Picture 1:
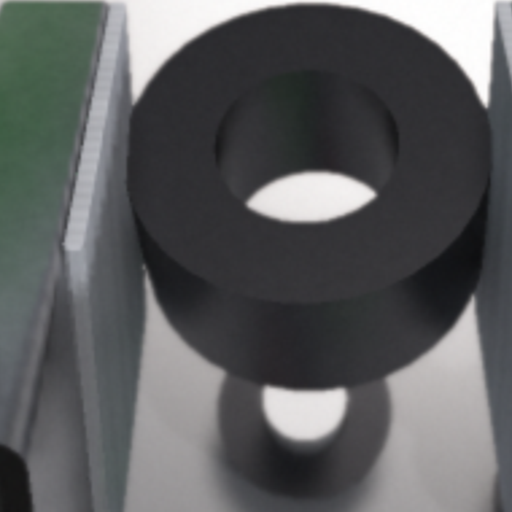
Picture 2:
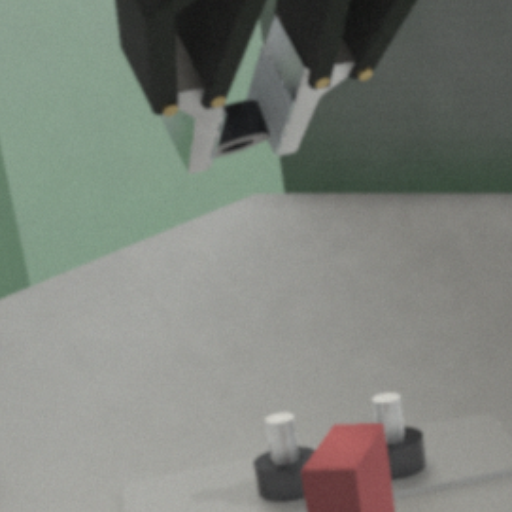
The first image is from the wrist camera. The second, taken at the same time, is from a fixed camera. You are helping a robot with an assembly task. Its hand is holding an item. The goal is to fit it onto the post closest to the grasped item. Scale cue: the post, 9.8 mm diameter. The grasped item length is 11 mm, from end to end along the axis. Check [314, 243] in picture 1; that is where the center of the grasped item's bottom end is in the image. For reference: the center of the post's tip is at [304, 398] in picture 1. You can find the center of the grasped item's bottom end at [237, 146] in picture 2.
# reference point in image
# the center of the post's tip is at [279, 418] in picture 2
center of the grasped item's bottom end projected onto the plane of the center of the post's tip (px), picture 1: [308, 389]
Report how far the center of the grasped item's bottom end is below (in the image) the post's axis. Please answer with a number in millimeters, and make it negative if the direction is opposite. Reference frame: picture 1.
-1.1
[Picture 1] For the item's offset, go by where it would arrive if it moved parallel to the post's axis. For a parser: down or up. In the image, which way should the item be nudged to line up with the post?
down
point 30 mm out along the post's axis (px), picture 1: [305, 369]
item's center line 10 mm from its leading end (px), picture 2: [226, 116]
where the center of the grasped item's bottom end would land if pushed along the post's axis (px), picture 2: [279, 416]
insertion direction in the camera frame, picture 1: [0.00, 0.19, 0.98]
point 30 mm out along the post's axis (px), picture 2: [266, 334]
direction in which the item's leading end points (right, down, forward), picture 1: [0.05, 0.53, 0.84]
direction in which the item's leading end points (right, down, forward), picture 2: [0.33, 0.94, 0.06]
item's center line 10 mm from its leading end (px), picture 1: [307, 156]
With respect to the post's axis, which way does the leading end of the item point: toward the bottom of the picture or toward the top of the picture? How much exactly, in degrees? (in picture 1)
down, 21.4°
